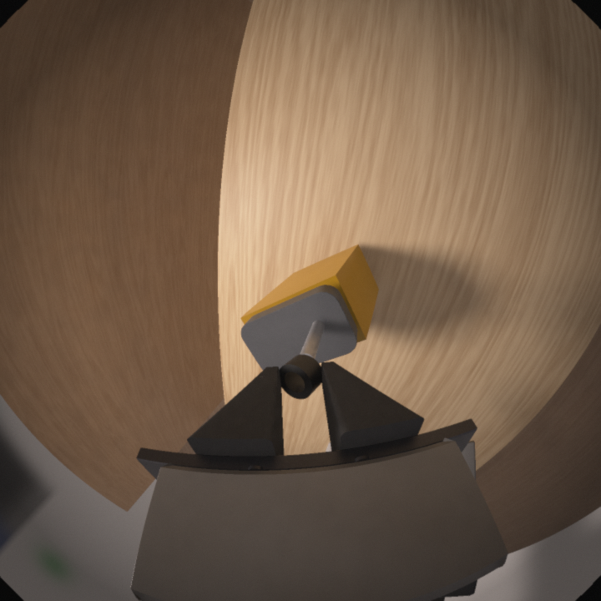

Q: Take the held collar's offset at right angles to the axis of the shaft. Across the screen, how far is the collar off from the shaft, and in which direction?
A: 2.6 mm to the right

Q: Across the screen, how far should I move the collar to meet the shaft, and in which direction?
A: 2.6 mm to the left

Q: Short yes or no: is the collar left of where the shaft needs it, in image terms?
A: No

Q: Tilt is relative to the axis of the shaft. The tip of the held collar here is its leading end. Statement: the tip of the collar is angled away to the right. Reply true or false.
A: true

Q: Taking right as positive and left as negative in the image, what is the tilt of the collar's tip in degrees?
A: 19.0°

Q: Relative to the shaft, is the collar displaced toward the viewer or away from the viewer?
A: Toward the viewer
